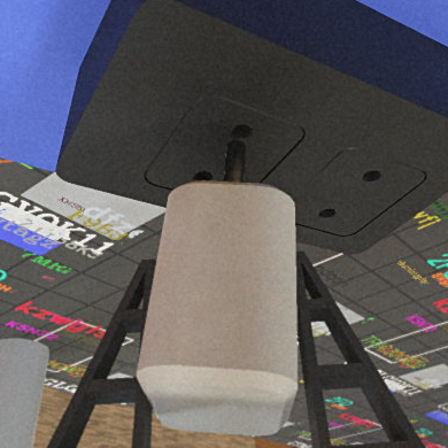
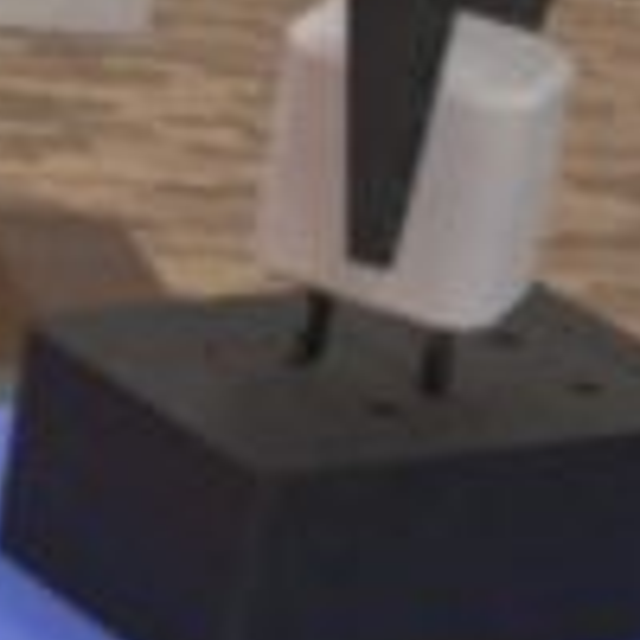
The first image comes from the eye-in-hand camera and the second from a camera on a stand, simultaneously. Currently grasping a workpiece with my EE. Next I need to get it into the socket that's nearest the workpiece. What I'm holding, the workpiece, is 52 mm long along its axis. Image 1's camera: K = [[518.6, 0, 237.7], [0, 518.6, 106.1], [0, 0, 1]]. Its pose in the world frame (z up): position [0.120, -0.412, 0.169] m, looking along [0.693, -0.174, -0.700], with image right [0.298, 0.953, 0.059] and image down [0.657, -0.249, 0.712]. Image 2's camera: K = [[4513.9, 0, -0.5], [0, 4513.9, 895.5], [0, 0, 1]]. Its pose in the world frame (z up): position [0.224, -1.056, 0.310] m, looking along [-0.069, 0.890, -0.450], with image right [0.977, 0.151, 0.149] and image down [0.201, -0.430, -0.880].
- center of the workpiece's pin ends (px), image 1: (236, 169)
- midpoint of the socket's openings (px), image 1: (222, 156)
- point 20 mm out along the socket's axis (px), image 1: (225, 229)
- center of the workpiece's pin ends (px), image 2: (370, 372)
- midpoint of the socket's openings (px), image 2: (342, 384)
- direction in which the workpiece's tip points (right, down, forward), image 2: [-0.12, 0.82, 0.56]
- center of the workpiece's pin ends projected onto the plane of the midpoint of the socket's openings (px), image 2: (368, 384)
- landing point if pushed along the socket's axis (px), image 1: (236, 163)
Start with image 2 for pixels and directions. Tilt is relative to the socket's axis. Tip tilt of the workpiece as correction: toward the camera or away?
As correction, the tip should be tilted 7° toward the camera.
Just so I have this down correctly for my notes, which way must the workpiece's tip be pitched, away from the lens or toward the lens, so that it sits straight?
Toward
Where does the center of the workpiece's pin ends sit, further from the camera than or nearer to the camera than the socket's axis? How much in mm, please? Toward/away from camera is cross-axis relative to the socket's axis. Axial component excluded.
further, 2.4 mm
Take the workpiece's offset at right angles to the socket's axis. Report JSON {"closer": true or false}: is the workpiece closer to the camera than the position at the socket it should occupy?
{"closer": false}
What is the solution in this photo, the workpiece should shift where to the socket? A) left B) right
A
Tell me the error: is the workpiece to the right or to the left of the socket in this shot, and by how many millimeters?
To the right, 3.7 millimeters
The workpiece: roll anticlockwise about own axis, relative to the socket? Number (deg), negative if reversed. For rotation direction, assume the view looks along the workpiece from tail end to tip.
30
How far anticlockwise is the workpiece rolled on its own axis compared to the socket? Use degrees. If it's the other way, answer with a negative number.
30
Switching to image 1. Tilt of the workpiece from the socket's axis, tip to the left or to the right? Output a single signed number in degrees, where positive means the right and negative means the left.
7
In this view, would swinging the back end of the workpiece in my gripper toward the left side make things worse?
Yes
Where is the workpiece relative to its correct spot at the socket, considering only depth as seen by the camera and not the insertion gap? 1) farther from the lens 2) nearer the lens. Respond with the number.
1
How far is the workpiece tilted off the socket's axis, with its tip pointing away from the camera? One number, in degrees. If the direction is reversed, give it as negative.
-2
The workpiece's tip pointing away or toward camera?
toward
